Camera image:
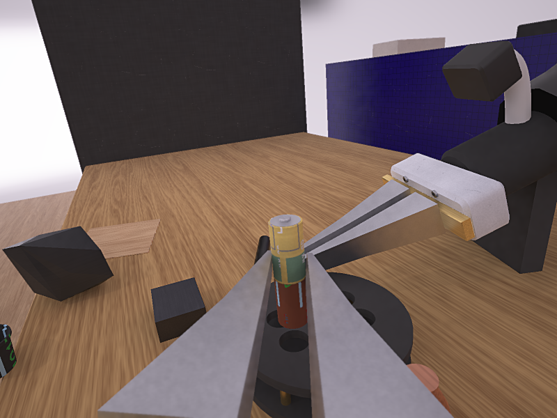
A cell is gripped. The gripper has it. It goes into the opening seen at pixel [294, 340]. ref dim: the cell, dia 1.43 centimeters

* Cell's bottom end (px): [293, 319]
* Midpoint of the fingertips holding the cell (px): [289, 264]
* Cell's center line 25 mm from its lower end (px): [289, 272]
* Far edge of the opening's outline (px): [293, 330]
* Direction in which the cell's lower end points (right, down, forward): [0.08, 0.93, 0.35]
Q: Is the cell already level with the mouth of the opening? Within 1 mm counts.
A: No
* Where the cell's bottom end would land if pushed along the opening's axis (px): [296, 353]
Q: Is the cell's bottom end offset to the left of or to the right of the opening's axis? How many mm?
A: 0.5 mm right
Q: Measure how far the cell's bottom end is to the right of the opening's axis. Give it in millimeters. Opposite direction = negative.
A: 0.5
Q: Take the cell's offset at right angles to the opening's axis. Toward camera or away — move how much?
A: 9.0 mm away from the camera.
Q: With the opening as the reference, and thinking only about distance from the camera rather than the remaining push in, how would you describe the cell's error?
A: Closer to the camera than the target
